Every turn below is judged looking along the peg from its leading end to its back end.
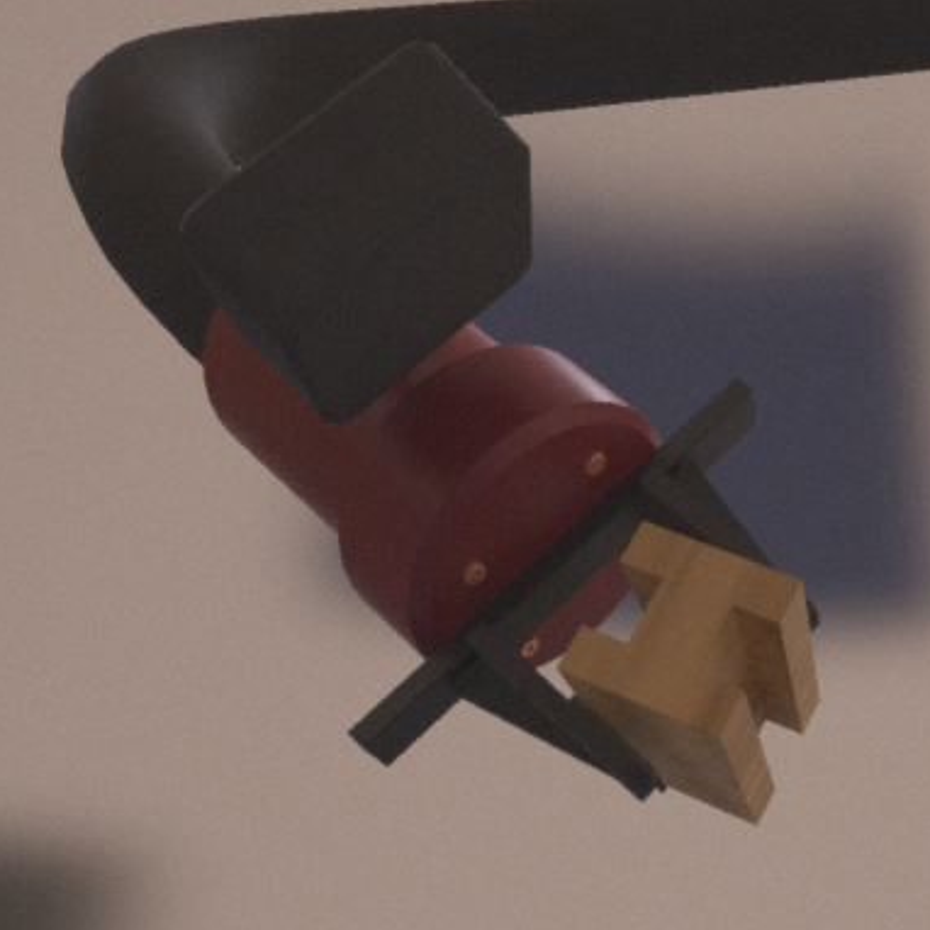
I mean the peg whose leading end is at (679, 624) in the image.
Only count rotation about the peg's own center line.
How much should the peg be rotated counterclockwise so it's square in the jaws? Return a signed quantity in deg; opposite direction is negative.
-17.5
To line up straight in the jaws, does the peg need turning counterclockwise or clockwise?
clockwise
